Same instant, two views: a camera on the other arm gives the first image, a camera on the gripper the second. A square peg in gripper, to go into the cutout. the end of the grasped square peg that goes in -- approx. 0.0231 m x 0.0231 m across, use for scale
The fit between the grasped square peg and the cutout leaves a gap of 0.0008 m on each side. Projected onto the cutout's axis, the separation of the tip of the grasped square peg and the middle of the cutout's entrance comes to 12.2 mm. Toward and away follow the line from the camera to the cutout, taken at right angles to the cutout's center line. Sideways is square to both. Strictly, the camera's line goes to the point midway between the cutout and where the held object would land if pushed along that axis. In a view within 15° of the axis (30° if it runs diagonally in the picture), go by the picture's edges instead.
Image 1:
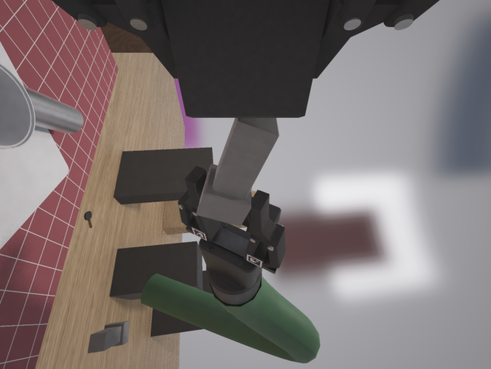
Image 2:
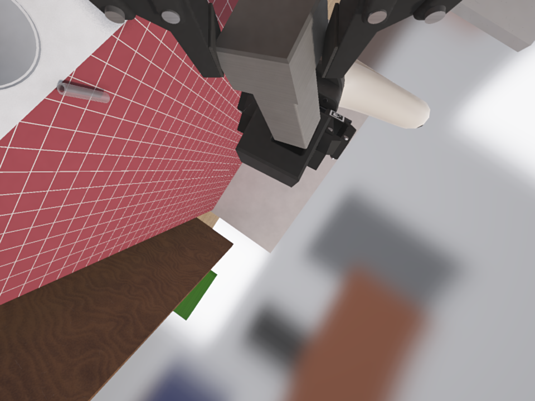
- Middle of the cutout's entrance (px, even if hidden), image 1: [258, 96]
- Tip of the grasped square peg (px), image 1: [259, 117]
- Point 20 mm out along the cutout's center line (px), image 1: [257, 131]
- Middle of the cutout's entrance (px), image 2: [294, 132]
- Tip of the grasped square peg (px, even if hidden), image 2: [297, 129]
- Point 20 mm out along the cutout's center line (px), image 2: [298, 122]
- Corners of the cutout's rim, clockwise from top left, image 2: [286, 108], [318, 125], [302, 156], [270, 140]
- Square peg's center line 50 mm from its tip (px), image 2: [280, 70]
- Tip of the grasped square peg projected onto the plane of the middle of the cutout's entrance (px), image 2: [294, 135]
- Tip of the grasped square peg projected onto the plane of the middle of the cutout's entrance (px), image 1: [260, 95]
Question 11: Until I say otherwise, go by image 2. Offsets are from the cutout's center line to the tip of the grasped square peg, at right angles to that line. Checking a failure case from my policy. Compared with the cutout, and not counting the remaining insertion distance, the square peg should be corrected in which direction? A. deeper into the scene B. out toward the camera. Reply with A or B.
A
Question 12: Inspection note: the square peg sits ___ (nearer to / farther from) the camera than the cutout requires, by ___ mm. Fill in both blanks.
Nearer to, 1.7 mm
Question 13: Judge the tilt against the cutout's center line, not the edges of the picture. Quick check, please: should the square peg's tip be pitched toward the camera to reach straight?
No
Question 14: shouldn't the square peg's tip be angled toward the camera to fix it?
no
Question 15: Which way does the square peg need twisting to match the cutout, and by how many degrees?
Clockwise, 3°
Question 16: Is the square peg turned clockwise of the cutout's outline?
No.
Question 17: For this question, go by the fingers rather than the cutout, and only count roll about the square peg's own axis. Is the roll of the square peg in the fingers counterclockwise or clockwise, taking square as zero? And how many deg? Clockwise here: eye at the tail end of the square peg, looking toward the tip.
Clockwise, 25°
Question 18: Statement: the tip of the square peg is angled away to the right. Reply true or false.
true
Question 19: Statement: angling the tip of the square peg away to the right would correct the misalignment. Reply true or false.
false
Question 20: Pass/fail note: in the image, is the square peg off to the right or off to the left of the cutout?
Off to the right
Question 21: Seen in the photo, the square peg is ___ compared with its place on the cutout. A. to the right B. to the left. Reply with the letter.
A
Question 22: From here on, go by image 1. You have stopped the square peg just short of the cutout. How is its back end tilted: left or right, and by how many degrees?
Left, 20°
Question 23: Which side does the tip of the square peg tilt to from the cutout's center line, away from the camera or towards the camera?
Away
